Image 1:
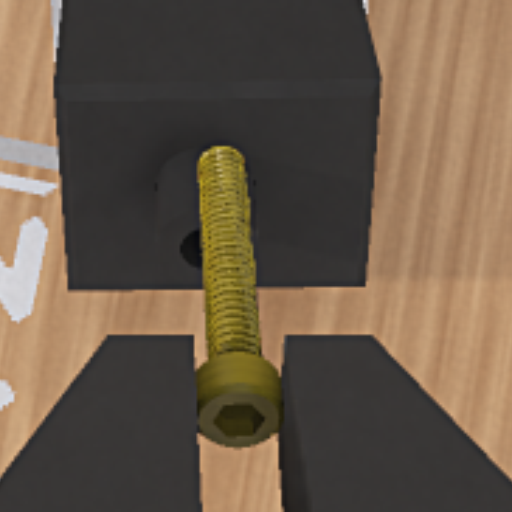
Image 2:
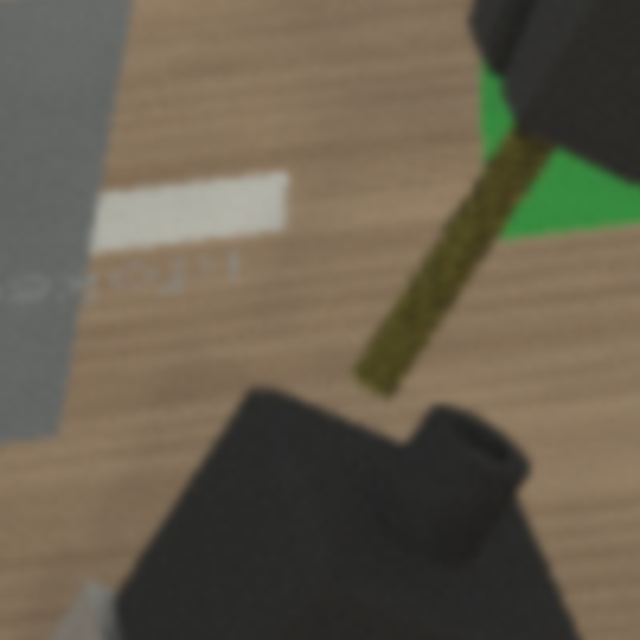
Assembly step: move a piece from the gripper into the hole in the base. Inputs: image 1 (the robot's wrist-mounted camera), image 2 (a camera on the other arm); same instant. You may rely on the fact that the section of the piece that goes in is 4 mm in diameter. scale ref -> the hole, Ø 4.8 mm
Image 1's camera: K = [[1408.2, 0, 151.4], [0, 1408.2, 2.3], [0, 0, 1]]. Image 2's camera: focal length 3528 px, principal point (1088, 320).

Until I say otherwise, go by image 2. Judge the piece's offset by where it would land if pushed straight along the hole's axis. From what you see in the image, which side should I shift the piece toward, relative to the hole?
The right
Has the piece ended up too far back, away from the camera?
No
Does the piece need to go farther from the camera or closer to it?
Farther from the camera, by 3.1 mm.
